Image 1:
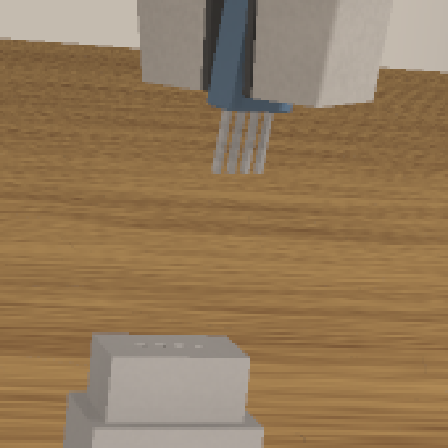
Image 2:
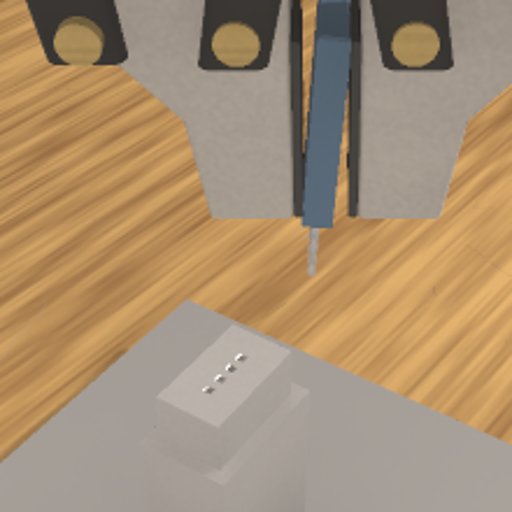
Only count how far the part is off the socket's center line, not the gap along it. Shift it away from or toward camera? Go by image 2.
Away
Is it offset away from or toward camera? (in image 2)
Toward
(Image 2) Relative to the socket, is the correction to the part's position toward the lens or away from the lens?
Away from the lens
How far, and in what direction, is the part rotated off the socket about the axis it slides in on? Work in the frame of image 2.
32 degrees counterclockwise
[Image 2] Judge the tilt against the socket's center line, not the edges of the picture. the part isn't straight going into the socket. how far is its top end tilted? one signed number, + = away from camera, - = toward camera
+3°
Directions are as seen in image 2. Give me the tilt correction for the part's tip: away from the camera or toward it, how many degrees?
Away from the camera, 3°
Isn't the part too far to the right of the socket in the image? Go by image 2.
Yes
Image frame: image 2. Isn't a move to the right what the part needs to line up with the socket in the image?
No
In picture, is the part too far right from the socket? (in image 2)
Yes
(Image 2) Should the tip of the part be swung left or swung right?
It should be swung right.
